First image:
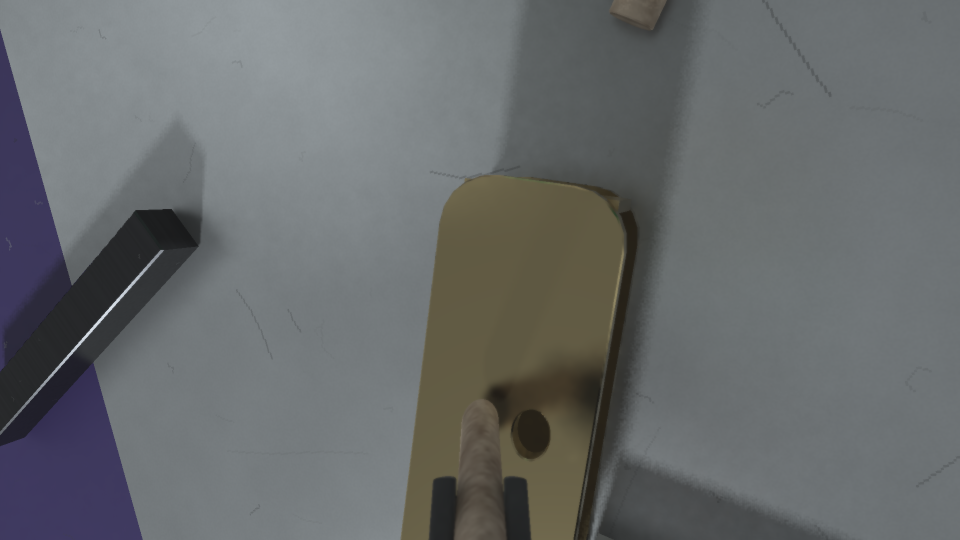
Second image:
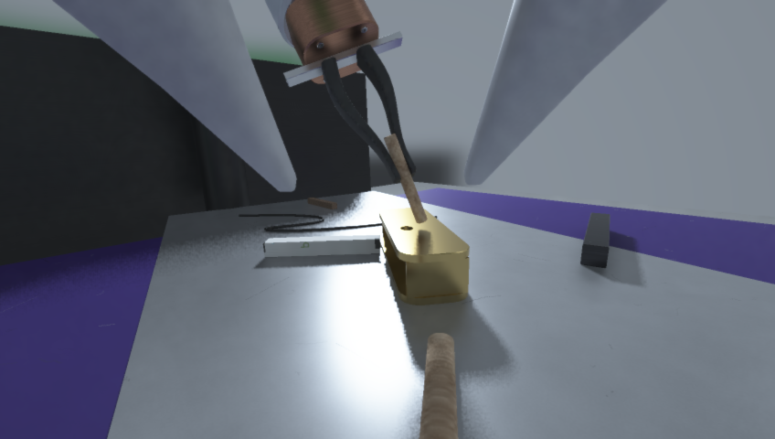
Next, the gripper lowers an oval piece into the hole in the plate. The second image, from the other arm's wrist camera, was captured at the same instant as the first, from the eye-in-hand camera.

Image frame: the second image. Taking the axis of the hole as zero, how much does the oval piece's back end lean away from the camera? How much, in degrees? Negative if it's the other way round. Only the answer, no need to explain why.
-3
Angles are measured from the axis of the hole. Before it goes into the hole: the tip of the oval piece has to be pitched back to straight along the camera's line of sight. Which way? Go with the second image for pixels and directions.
Toward the lens
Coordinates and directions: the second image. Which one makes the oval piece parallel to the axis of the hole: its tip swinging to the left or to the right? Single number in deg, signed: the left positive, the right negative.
20
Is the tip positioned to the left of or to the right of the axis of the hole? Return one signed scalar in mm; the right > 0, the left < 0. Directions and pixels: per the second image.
11.6
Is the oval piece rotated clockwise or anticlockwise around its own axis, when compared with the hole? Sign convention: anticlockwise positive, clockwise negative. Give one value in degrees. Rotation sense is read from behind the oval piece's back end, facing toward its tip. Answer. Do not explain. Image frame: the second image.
-1
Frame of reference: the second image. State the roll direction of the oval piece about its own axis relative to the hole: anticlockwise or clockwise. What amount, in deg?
clockwise, 1°
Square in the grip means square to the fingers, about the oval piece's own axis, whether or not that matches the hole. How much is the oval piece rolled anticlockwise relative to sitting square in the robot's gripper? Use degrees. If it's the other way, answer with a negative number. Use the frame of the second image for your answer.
-8
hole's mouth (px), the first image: (530, 435)
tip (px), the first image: (480, 422)
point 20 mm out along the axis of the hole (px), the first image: (505, 467)
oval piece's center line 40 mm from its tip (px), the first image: (480, 513)
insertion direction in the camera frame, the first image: [0.33, -0.11, 0.94]
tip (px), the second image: (421, 220)
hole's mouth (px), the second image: (406, 228)
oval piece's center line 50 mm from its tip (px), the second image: (397, 158)
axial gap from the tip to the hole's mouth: 5.6 mm
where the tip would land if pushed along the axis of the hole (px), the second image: (421, 227)
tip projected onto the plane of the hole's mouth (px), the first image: (487, 415)
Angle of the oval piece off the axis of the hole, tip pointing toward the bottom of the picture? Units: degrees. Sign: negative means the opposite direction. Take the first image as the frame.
-4
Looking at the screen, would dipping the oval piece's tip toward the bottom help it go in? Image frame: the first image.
Yes
